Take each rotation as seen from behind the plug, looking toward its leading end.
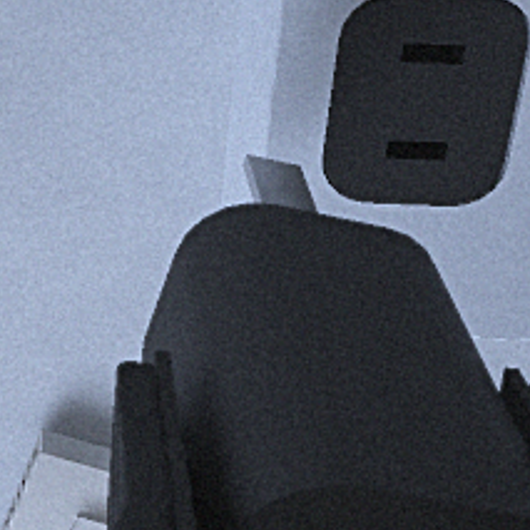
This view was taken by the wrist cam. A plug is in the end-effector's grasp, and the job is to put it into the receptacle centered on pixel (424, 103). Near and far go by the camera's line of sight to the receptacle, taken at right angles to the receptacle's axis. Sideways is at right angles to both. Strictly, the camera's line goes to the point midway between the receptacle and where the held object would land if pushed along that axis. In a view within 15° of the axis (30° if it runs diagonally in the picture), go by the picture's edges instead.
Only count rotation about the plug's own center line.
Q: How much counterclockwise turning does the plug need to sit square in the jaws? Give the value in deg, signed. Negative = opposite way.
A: +12
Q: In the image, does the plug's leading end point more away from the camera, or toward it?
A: away
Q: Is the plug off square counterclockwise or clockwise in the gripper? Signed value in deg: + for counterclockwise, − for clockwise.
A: -12
